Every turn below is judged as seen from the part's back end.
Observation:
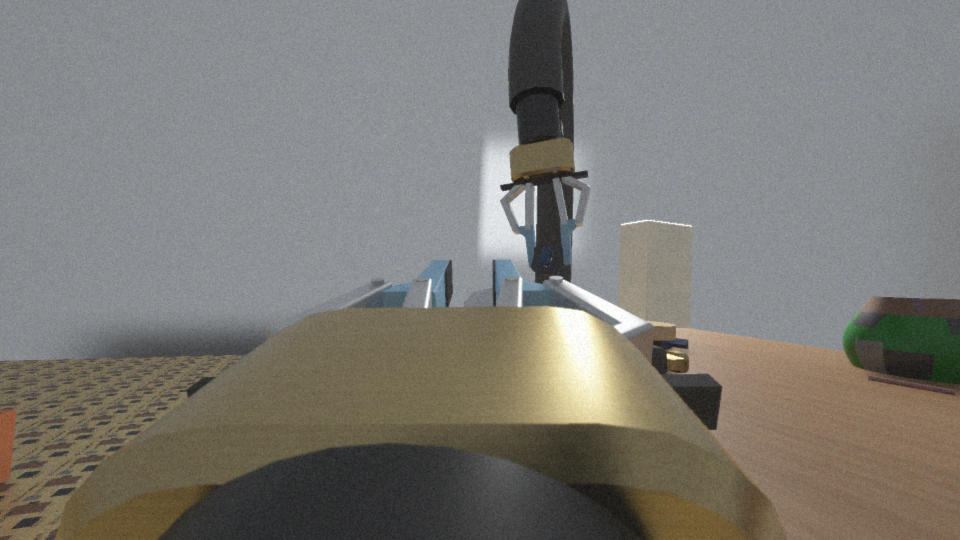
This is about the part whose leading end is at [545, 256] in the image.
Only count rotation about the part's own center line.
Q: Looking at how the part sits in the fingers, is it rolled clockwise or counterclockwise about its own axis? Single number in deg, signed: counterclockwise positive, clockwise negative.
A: 17
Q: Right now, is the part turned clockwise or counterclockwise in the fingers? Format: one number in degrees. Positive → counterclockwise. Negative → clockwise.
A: 17
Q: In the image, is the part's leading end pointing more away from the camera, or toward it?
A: toward
